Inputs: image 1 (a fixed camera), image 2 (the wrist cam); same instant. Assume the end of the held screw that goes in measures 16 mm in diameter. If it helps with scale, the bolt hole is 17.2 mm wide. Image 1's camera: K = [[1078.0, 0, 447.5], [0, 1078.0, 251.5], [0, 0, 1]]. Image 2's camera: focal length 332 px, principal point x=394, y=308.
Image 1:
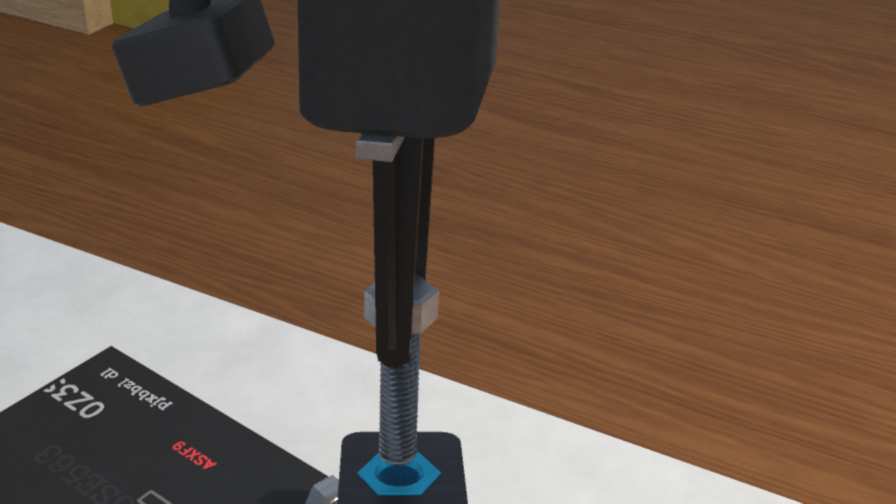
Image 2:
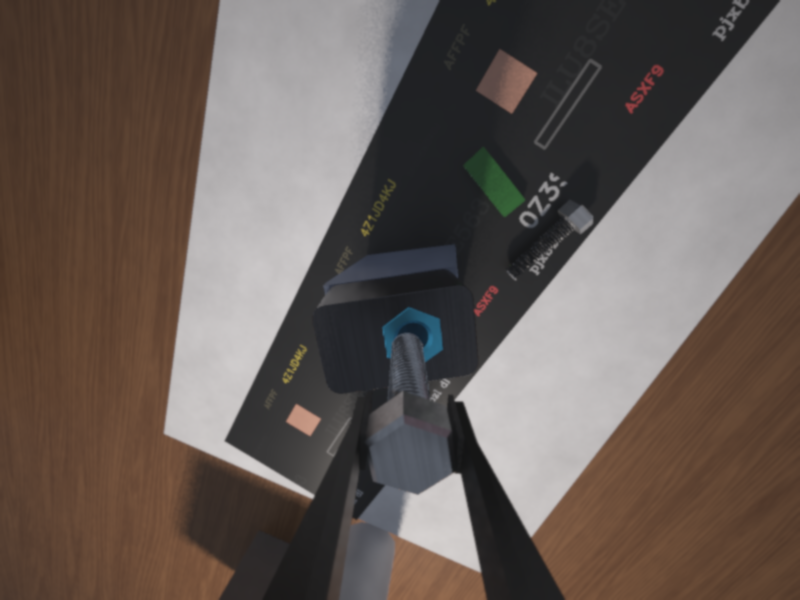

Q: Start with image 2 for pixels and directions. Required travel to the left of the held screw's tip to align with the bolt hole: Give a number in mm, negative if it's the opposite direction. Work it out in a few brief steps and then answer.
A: Tip at x=407, y=346, bolt hole at x=413, y=338
Gap along the axis ≈ 11.2 mm
Pushed straight in, it lands at x=405, y=338
Its miss has a component of 7.3 px to the left
Scale that way ≈ 1.85 px/mm
Offset = 7.3 / 1.85 = 3.9 mm
Final answer: -3.9
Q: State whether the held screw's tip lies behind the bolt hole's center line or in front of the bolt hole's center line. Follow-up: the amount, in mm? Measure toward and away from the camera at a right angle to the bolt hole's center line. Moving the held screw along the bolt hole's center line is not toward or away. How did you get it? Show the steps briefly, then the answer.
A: Image 2: tip at x=407, y=346, bolt hole at x=413, y=338
Image 1: tip at x=397, y=454, bolt hole at x=399, y=472
Let g be the gap along the axis, d the offset away from image 2's camera, and s the offset to the right in image 2
s ≈ -4.0 mm
In image 2 it looks 3.3 mm out along the axis: 0.38 g + 0.92 d + 0.03 s = 3.3
In image 1 it looks 7.1 mm out along the axis: 0.83 g + 0.03 d + 0.55 s = 7.1
Solving: g = 11.2 mm, d = -0.9 mm
Final answer: 0.9 mm in front
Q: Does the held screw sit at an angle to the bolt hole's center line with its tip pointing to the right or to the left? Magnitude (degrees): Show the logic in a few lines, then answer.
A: Tip at x=407, y=346
50 mm back along its center line: x=409, y=403
If it were straight, that would be at x=415, y=401
The difference has a component of 6.5 px to the left
At about 2.74 px/mm, that's 6.5 / 2.74 = 2.4 mm
Its back end leans asin(2.4 / 50) = 3° that way, so its tip points to the right
Final answer: 3° right
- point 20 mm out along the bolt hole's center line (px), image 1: x=399, y=431
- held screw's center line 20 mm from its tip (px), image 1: x=398, y=414
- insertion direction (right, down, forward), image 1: [-0.03, 0.93, 0.38]
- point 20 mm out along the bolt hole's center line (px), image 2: x=416, y=354
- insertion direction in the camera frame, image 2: [-0.03, -0.29, 0.96]
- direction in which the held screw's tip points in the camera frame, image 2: [0.02, -0.30, 0.95]
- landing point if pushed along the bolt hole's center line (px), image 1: x=397, y=477
